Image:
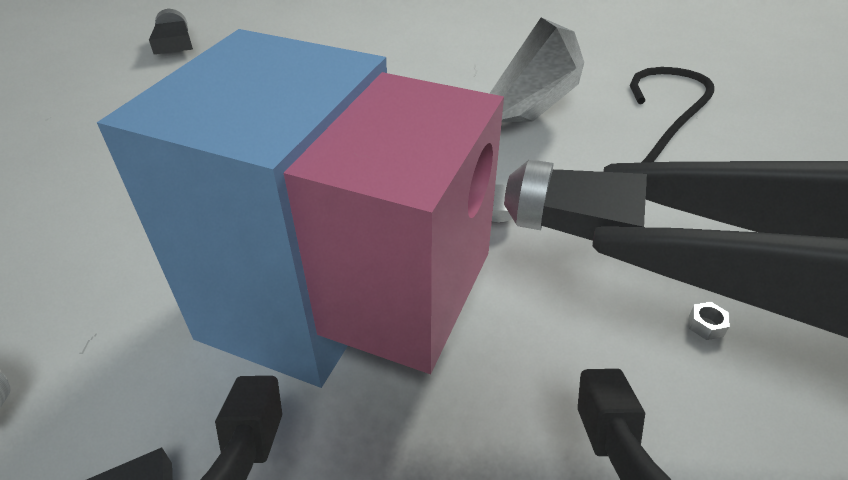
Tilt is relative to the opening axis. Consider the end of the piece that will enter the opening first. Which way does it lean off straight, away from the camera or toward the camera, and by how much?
Toward the camera, 3°

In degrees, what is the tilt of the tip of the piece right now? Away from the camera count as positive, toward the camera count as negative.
-3°

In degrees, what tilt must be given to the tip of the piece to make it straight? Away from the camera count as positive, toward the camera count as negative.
+3°

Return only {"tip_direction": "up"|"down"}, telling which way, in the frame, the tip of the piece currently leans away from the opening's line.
{"tip_direction": "down"}

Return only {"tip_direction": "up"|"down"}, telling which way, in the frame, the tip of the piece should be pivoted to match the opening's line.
{"tip_direction": "up"}

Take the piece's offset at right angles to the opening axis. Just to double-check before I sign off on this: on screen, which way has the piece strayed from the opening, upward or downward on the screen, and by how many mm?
Downward, 1 mm

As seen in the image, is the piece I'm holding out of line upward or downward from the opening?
downward

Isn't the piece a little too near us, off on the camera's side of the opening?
No
